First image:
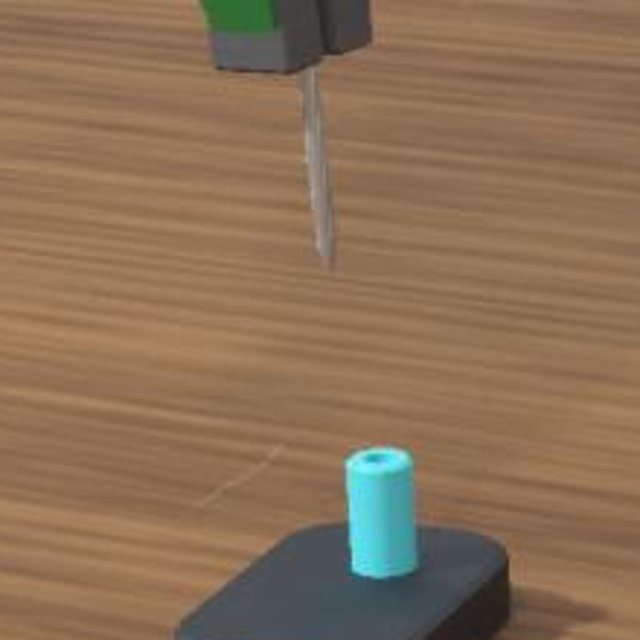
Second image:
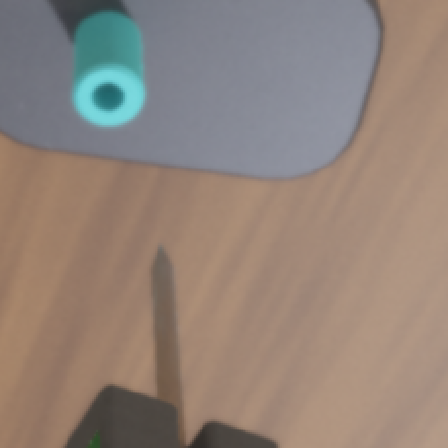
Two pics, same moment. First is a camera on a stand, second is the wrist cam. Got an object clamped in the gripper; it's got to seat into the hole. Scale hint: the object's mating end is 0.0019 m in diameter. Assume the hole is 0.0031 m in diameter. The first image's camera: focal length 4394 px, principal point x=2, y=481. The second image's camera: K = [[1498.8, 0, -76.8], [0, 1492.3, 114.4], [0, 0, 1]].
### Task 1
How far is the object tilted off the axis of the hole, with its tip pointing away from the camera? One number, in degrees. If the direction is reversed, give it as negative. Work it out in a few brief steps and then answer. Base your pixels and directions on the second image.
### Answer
If it were straight, the object would be seen about 35° from end-on
It's seen about 39° from end-on
Its tail end leans 39 - 35 = 4° away from the camera, so its tip points towards the camera
Answer: -4
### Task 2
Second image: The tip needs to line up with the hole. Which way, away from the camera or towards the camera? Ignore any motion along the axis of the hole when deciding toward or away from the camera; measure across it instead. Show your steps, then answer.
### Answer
The second image: tip at x=161, y=246, hole at x=108, y=96
The first image: tip at x=331, y=275, hole at x=379, y=458
Let g be the gap along the axis, d the offset away from the second image's camera, and s the offset to the right in the second image
s ≈ 4.0 mm
In the second image it looks 11.8 mm out along the axis: 0.49 g + 0.87 d - 0.03 s = 11.8
In the first image it looks 17.3 mm out along the axis: 0.95 g + 0.07 d - 0.31 s = 17.3
Solving: g = 19.3 mm, d = 2.8 mm
Answer: towards
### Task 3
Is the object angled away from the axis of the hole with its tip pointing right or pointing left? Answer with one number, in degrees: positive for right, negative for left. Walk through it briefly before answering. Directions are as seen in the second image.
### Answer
Tip at x=161, y=246
10 mm back along its center line: x=165, y=331
If it were straight, that would be at x=165, y=324
The difference has a component of 0.0 px right
At about 13.9 px/mm, that's 0.0 / 13.9 = 0.0 mm
Its tail end leans asin(0.0 / 10) = 0° that way
Answer: 0
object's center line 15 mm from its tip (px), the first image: x=312, y=119
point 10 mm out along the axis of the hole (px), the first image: x=374, y=358
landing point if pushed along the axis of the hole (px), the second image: x=153, y=122
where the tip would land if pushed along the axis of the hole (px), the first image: x=342, y=470
